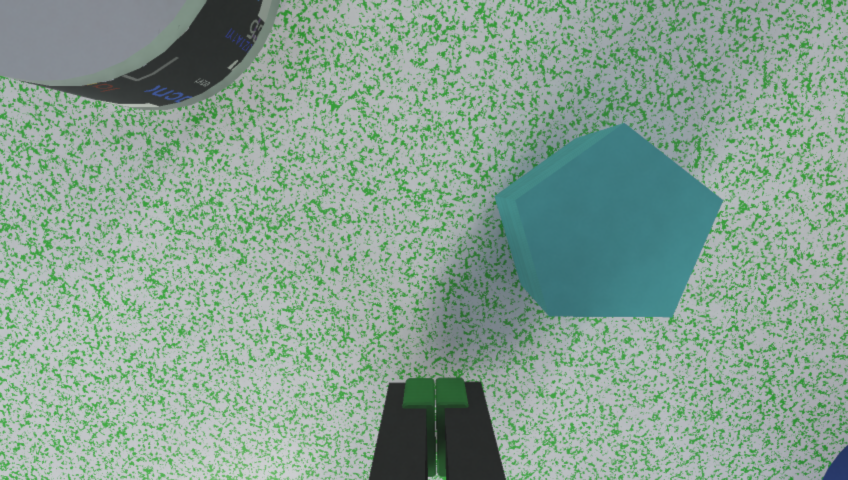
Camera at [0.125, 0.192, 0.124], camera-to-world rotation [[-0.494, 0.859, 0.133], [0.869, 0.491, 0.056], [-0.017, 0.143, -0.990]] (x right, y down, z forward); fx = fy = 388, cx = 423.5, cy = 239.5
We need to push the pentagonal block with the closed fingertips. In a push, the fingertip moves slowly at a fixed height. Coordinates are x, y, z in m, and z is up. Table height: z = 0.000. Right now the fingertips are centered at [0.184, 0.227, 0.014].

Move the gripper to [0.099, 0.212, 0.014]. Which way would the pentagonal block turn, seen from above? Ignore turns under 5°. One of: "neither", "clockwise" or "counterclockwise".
clockwise

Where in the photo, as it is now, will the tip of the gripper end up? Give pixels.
[541, 141]

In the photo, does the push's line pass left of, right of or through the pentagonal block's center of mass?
Left of it
